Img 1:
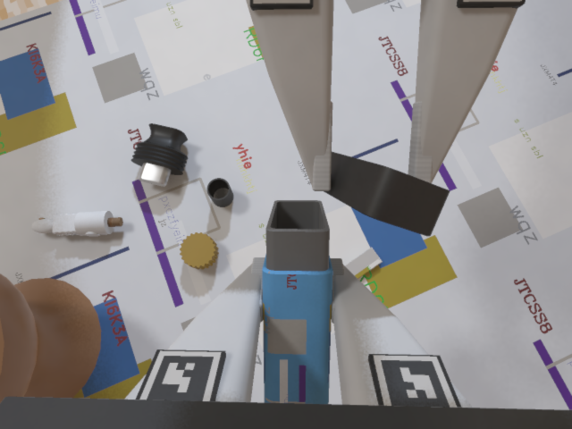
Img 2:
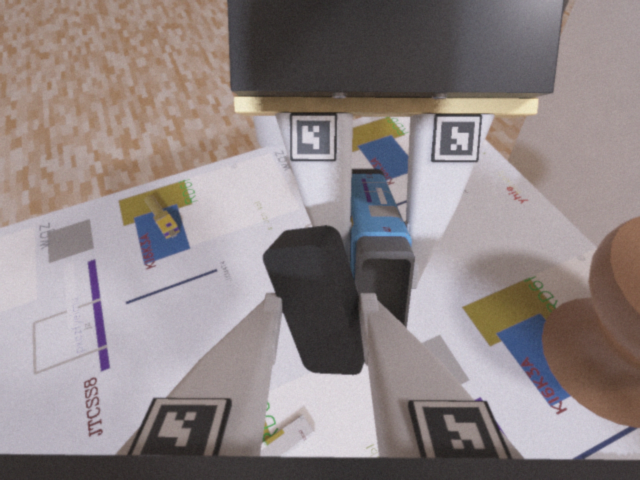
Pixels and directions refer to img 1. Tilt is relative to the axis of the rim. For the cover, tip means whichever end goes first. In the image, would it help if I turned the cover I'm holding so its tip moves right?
Yes
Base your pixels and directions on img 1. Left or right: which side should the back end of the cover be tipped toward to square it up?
Left
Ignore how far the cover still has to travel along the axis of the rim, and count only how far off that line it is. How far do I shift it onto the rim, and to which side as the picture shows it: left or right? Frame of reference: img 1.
21.2 mm to the left
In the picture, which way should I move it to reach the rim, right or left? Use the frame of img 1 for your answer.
left
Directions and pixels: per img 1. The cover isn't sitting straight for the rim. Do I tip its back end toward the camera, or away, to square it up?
Toward
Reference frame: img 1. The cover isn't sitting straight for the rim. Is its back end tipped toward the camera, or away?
Away
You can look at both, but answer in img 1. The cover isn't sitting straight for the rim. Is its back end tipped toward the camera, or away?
Away
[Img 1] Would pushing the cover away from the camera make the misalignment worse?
No
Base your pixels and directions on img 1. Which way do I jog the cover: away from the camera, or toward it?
away
